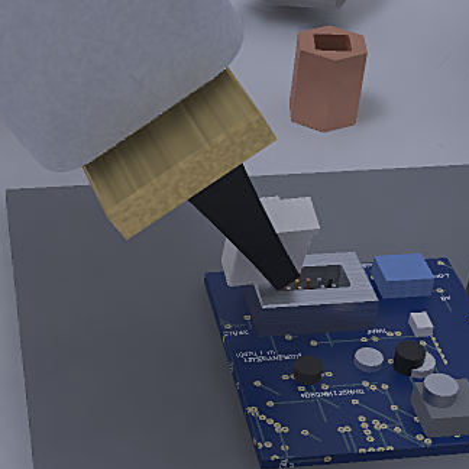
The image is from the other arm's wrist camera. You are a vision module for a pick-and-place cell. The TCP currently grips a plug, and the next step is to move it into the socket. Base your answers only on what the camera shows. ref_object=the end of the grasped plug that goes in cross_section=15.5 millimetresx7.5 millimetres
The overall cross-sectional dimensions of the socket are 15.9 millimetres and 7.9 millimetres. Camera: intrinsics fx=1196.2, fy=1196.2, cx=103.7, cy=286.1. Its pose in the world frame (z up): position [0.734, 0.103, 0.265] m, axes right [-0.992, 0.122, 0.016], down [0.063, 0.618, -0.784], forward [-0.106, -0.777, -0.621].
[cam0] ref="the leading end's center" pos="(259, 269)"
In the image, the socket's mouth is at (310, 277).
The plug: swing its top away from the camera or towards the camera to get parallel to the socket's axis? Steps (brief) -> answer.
Leading end at (259, 269)
10 mm back along its center line: (267, 241)
If it were straight, that would be at (264, 230)
The difference has a component of 8.3 px towards the camera
At about 2.82 px/mm, that's 8.3 / 2.82 = 2.9 mm
Its top leans asin(2.9 / 10) = 17° that way, so its leading end points away from the camera
So: Away

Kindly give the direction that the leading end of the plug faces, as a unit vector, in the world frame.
[-0.01, -0.31, -0.95]

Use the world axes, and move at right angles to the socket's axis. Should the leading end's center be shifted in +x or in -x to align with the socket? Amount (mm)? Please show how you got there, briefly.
Move right ≈ 10.9 mm, along [-0.95, 0.32, 0.00]
Move away from the camera ≈ 3.5 mm, along [-0.32, -0.95, 0.00]
x: 10.9 × -0.95 + 3.5 × -0.32 = -11.5 mm
So: -x, 11.5 mm

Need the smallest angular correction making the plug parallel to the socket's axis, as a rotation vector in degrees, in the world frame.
[18, 0, 0]

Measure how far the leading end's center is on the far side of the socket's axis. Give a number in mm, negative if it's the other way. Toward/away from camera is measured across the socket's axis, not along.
-3.5

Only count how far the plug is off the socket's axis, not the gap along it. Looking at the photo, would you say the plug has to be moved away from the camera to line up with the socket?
Yes

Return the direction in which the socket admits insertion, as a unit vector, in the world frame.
[0.00, 0.00, -1.00]

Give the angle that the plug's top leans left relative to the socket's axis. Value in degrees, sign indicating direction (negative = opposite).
-5

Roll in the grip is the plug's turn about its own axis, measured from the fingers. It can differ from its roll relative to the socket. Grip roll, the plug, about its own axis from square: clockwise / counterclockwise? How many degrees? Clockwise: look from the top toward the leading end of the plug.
Clockwise, 9 degrees
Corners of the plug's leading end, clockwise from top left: (220, 258), (290, 251), (299, 279), (227, 287)
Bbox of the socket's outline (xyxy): [270, 264, 351, 291]
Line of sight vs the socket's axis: 53 degrees
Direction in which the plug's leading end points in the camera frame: [-0.05, 0.55, 0.83]
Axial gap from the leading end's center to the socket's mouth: 3.1 mm
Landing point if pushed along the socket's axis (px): (258, 280)
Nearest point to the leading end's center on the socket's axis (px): (312, 266)
